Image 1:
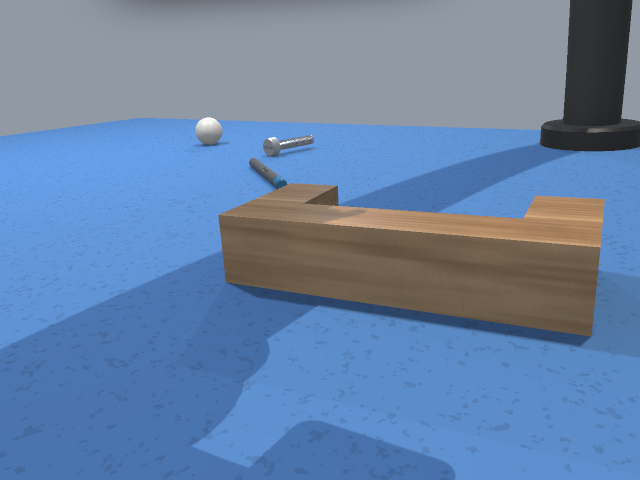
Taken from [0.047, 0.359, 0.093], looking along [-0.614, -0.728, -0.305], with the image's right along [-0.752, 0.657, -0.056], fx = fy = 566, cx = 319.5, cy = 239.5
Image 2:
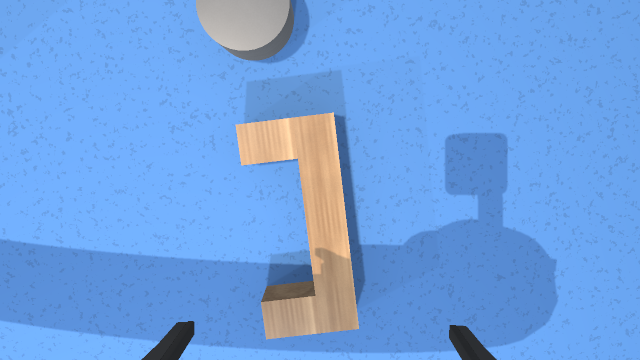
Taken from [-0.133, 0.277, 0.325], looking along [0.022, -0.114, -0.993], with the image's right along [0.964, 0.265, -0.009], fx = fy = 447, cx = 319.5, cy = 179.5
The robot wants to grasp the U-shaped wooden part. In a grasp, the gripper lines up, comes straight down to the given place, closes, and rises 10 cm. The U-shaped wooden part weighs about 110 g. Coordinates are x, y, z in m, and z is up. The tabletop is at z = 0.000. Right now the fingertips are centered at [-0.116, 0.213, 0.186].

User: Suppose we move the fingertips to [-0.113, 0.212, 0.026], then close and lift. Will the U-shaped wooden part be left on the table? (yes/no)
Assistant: no

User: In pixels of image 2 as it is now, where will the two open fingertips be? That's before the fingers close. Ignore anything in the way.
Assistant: [265, 226] and [387, 227]
